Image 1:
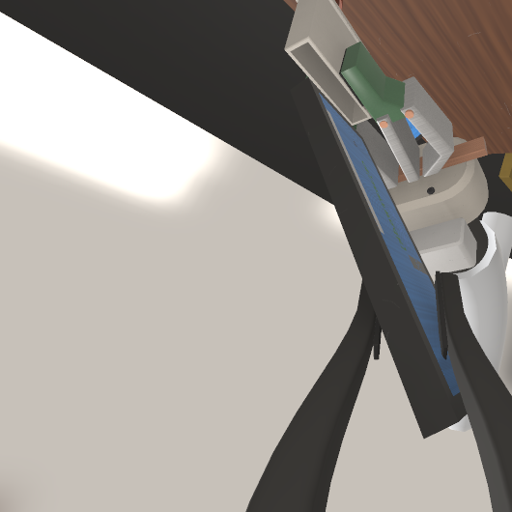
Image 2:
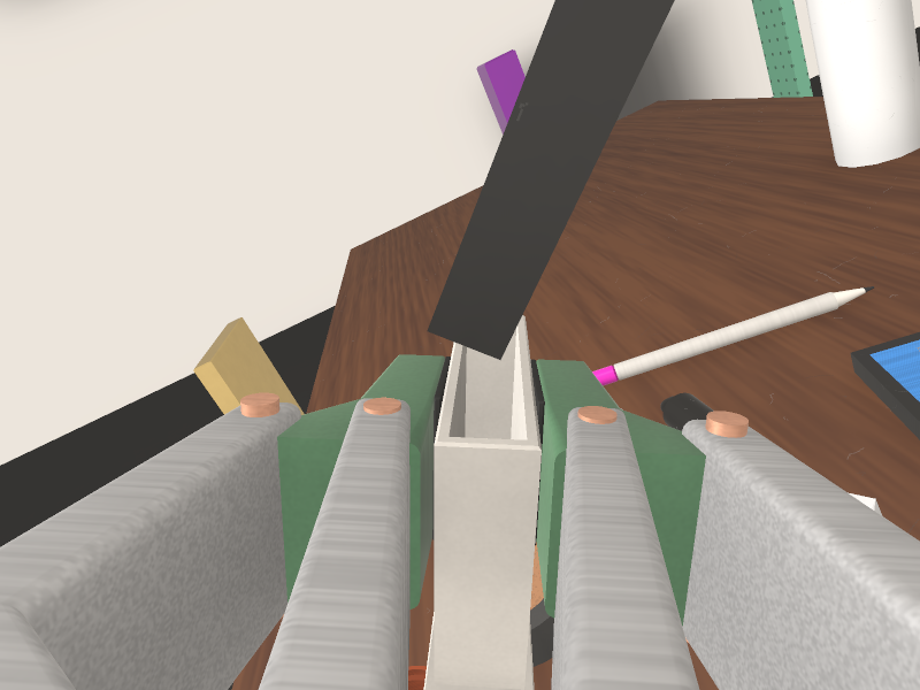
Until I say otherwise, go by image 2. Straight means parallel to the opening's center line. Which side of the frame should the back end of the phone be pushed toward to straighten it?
Left
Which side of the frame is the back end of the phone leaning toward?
Right
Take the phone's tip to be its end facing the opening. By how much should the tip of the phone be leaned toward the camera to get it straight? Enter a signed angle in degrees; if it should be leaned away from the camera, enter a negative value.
12°
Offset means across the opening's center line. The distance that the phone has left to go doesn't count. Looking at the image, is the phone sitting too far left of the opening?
Yes
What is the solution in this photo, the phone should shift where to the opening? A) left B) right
B
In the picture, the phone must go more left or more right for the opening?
More right
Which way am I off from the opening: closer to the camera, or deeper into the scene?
Closer to the camera.
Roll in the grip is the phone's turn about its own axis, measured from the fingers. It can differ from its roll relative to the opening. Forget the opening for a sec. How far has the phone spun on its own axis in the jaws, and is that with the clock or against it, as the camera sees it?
23 degrees against the clock
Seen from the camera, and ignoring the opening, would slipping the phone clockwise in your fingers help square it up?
Yes
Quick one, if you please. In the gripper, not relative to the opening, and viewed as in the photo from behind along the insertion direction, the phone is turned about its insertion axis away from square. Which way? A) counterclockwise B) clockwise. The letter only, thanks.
A
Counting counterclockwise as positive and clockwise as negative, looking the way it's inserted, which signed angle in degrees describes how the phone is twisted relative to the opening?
-4°
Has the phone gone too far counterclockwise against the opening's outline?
No
